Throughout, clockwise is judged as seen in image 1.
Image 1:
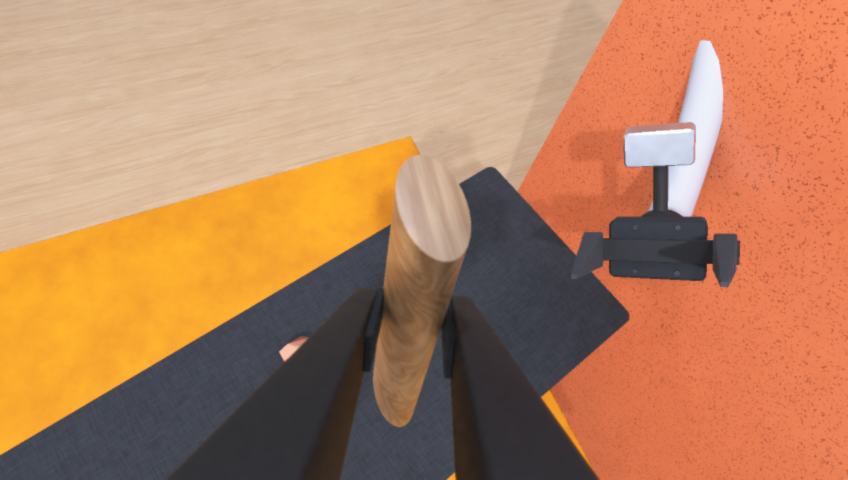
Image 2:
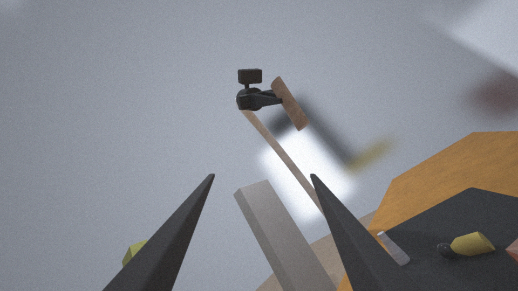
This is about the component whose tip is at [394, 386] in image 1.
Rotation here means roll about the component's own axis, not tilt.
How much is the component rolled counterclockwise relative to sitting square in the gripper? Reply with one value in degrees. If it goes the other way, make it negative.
15
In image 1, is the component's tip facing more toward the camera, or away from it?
Away
